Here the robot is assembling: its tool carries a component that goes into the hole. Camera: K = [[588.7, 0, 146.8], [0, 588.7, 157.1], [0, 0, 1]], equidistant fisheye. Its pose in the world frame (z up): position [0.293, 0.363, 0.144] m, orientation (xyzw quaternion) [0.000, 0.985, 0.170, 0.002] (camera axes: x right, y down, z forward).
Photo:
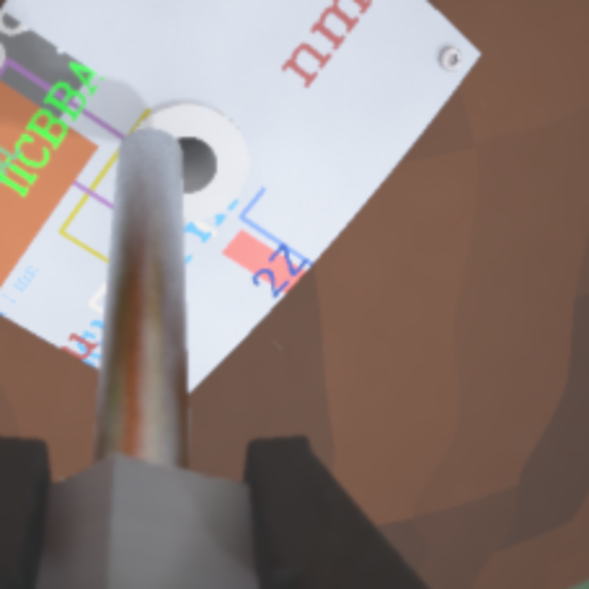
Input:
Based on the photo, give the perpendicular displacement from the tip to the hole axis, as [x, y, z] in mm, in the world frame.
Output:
[-7.2, 5.5, 0.0]

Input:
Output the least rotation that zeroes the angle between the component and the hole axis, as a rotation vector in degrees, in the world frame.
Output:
[20, -1, 0]

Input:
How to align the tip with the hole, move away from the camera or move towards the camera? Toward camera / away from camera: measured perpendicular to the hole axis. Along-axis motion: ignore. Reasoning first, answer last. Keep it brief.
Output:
Tip at (149, 153), hole at (187, 165)
Gap along the axis ≈ 8.6 mm
Pushed straight in, it lands at (149, 138)
Its miss has a component of 30.5 px towards the camera
Scale that way ≈ 4.95 px/mm
Offset = 30.5 / 4.95 = 6.2 mm
Answer: Away

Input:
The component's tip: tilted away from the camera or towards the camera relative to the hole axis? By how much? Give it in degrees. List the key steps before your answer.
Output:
If it were straight, the component would be seen about 19° from end-on
It's seen about 40° from end-on
Its back end leans 40 - 19 = 21° away from the camera, so its tip points towards the camera
Answer: Towards, 21°

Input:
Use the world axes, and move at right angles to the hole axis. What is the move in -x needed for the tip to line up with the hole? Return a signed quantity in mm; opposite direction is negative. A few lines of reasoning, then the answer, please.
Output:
Move right ≈ 6.6 mm, along [-1.00, -0.10, 0.00]
Move away from the camera ≈ 6.2 mm, along [-0.10, 1.00, 0.00]
x: 6.6 × -1.0 + 6.2 × -0.1 = -7.2 mm
Answer: 7.2

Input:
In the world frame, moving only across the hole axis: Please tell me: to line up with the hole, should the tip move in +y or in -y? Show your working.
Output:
Move right ≈ 6.6 mm, along [-1.00, -0.10, 0.00]
Move away from the camera ≈ 6.2 mm, along [-0.10, 1.00, 0.00]
y: 6.6 × -0.1 + 6.2 × 1.0 = 5.5 mm
Answer: +y

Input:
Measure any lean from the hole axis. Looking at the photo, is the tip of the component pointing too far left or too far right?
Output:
It's pointing too far right.

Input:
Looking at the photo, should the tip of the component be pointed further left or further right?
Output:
It should be pointed further left.
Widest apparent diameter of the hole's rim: 61 px
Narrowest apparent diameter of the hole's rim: 57 px
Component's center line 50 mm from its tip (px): (142, 422)
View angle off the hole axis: 21°
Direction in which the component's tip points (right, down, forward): [0.02, -0.64, 0.77]
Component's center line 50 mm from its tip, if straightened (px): (149, 321)
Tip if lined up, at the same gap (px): (189, 182)
